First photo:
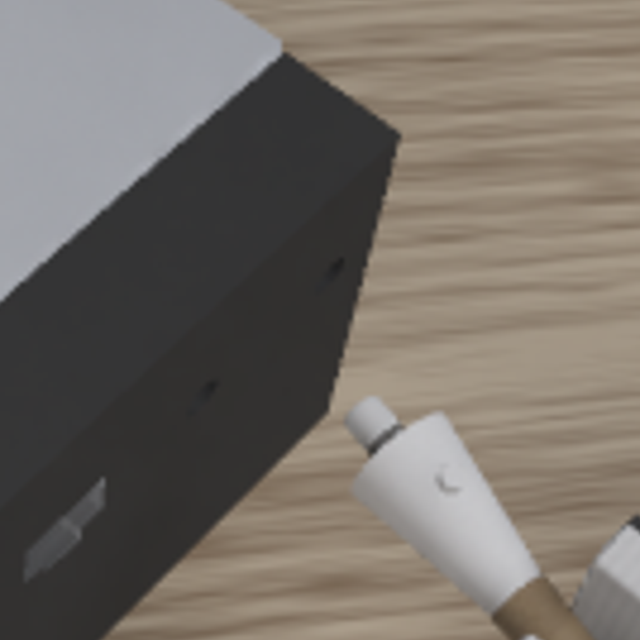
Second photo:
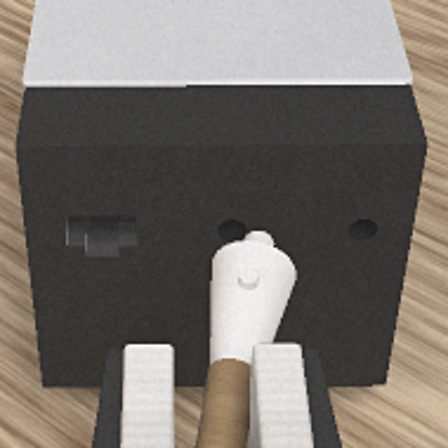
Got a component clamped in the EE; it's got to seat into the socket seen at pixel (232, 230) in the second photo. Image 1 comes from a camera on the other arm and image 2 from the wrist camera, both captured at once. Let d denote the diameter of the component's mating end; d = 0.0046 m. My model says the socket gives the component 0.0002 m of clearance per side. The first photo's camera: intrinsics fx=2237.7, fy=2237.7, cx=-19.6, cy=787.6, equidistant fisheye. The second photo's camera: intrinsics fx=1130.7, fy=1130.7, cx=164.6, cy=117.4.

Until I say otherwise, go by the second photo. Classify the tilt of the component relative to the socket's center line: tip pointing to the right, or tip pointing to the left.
Right
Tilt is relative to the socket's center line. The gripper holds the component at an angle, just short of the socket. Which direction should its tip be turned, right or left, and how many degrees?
Left, 12 degrees
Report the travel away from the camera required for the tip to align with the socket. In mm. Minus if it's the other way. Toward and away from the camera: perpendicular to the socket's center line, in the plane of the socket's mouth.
+13.8
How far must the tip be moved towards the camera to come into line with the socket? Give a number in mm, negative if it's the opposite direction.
-13.8
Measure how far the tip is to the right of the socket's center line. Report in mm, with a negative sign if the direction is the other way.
+4.3
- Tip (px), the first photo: [359, 409]
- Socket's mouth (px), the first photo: [202, 398]
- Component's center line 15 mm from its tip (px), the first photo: [452, 519]
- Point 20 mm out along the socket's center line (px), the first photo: [343, 510]
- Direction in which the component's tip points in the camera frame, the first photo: [-0.58, -0.78, 0.25]
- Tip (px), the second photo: [259, 240]
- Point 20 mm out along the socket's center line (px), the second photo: [238, 318]
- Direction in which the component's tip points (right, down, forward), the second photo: [0.20, -0.64, 0.74]
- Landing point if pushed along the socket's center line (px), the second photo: [252, 167]
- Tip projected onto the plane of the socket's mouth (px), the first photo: [232, 311]
